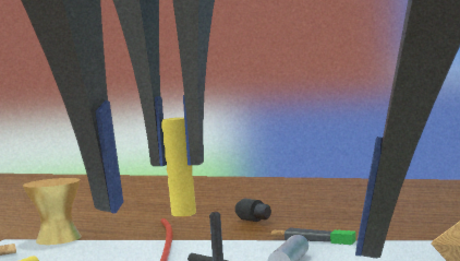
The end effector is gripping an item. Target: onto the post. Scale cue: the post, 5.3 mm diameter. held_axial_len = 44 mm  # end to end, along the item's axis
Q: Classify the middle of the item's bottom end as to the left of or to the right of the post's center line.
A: Left
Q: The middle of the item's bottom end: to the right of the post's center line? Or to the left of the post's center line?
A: Left
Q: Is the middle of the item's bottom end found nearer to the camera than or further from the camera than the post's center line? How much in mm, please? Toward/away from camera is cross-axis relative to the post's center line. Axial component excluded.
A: Hard to tell from this view: probably between 4 mm nearer and 7 mm further. I'd look again from closer, or from another side.
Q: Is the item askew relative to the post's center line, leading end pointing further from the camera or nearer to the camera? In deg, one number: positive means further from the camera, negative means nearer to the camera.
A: 3
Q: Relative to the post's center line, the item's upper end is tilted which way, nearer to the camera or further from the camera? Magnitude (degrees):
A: 3° nearer
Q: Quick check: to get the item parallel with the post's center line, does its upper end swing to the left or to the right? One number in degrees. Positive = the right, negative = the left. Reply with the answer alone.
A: 1
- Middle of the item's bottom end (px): [184, 213]
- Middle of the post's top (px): [214, 212]
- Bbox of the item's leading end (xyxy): [171, 210, 196, 217]
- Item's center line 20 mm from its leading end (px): [179, 171]
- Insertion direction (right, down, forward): [0.06, 0.98, 0.20]
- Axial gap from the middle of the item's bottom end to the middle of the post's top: 0 mm
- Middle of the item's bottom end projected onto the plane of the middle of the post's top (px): [184, 214]
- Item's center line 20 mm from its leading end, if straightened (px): [180, 171]
